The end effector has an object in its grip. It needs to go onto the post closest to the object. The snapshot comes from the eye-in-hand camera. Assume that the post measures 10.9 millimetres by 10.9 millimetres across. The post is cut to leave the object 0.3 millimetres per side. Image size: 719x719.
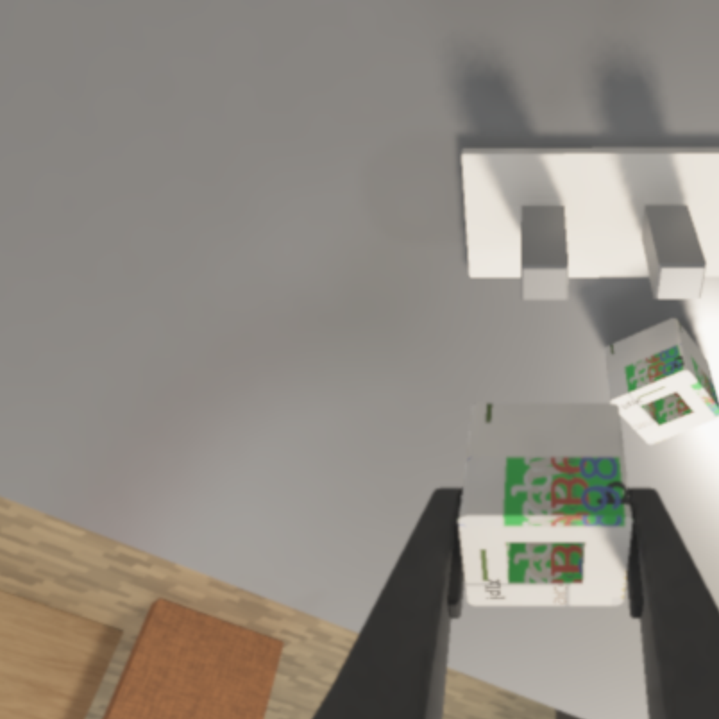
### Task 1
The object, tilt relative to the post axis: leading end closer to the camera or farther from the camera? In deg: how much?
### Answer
Farther, 2 degrees
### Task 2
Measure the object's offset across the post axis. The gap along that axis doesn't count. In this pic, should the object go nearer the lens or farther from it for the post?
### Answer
Farther
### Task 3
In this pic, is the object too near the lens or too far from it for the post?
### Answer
Too near
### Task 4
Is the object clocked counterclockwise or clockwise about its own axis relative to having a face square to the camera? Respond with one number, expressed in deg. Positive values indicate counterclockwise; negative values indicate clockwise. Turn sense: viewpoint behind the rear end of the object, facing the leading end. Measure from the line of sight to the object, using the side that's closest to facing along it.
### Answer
0
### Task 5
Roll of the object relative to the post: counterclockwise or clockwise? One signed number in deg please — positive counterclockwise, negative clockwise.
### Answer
+1
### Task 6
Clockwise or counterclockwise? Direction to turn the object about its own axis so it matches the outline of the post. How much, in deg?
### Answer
Clockwise, 1 degree
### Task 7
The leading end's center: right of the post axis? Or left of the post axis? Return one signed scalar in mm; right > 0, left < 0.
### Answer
-1
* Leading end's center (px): (545, 448)
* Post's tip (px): (544, 284)
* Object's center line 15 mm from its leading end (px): (545, 540)
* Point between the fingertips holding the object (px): (545, 493)
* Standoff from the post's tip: 41 mm
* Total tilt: 2 degrees
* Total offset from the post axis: 3 mm
